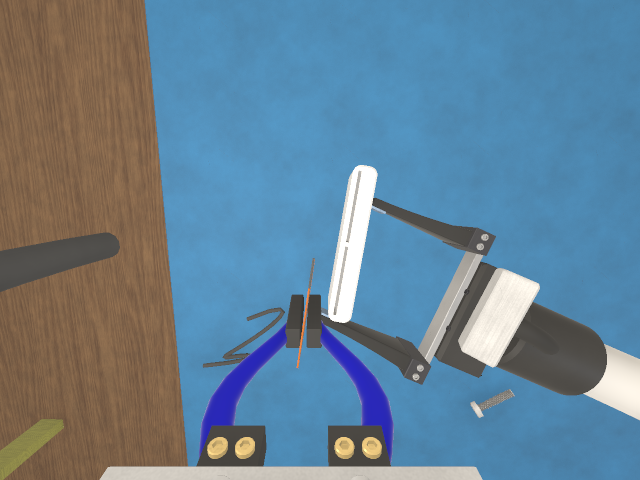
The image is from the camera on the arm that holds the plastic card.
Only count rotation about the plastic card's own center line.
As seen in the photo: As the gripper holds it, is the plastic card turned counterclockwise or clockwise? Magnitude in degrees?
clockwise, 8 degrees
